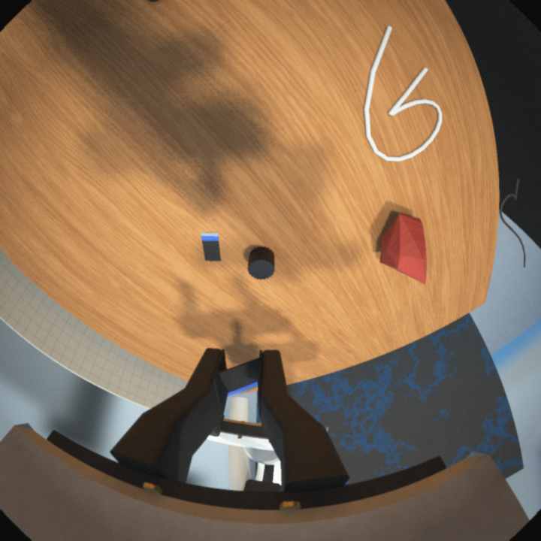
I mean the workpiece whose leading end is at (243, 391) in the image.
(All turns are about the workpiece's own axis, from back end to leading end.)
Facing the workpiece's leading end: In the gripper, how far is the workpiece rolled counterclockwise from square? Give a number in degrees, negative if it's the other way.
-27
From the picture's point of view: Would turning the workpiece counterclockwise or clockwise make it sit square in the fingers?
clockwise
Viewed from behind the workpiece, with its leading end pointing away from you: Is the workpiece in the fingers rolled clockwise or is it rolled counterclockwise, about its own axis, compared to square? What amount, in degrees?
27° counterclockwise
